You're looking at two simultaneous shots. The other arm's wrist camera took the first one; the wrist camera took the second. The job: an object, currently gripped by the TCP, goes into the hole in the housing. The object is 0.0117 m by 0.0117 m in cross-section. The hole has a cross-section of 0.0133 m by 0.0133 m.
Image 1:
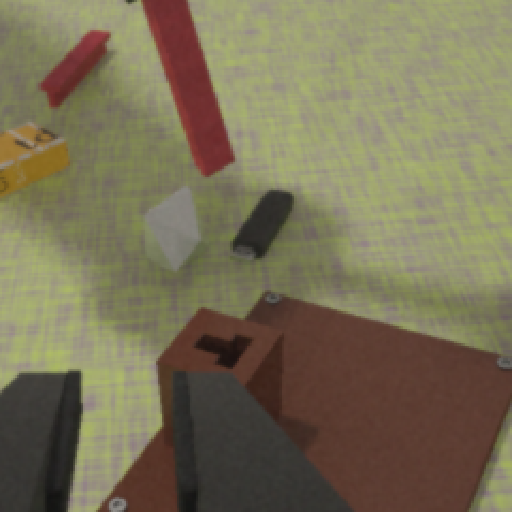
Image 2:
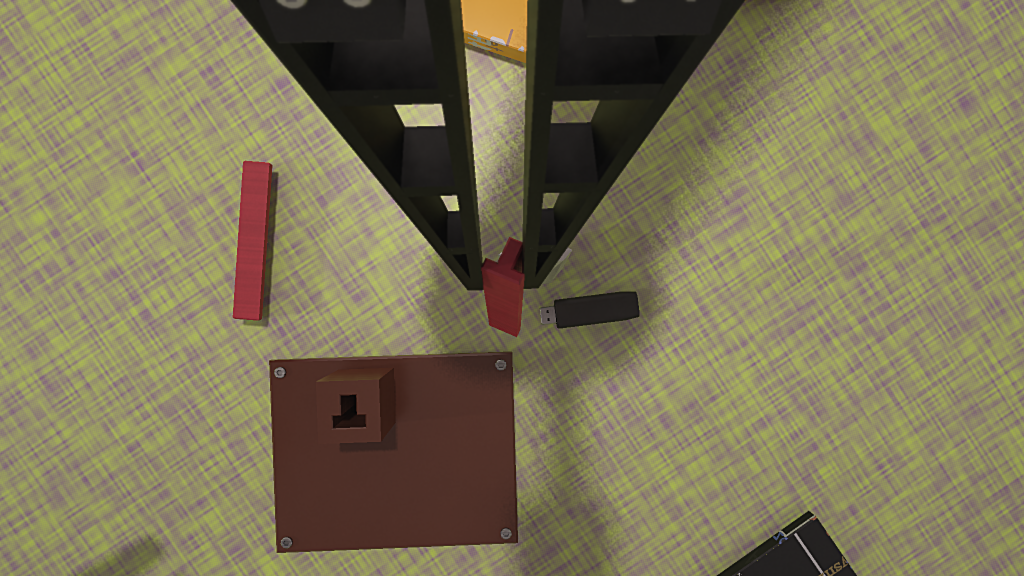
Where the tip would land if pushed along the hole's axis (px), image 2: (508, 316)
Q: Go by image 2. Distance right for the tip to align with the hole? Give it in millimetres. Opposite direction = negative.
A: -65.2
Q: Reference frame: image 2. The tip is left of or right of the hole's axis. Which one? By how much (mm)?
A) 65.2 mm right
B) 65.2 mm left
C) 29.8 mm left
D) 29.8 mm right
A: A
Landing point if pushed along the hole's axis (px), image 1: (213, 197)
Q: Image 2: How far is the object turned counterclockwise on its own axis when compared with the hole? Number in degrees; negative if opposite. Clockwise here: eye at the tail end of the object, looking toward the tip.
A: -26
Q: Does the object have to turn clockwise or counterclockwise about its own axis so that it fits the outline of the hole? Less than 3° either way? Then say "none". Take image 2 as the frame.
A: Counterclockwise
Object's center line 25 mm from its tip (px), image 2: (509, 301)
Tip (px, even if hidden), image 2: (509, 318)
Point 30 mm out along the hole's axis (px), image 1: (217, 252)
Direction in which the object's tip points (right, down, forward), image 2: [-0.01, 0.28, 0.96]
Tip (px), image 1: (211, 167)
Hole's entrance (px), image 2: (348, 411)
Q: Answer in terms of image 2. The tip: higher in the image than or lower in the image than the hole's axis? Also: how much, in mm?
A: 38.6 mm higher
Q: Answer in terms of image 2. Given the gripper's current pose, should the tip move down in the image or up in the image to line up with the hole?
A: Down
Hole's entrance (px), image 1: (220, 345)
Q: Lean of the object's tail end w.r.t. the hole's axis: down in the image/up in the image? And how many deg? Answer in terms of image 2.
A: 17° up
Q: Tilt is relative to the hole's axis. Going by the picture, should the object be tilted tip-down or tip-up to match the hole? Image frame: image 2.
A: tip-up
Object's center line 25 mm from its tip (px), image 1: (187, 92)
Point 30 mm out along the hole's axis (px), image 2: (326, 430)
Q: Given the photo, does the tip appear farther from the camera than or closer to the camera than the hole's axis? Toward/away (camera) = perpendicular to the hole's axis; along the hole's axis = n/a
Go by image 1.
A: Farther
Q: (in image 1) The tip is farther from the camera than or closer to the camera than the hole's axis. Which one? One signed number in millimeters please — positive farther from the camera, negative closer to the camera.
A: 75.8
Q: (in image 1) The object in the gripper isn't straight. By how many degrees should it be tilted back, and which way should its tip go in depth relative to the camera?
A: 8°, tip away from the camera
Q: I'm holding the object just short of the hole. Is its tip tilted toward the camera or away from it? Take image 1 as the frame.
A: Toward the camera.
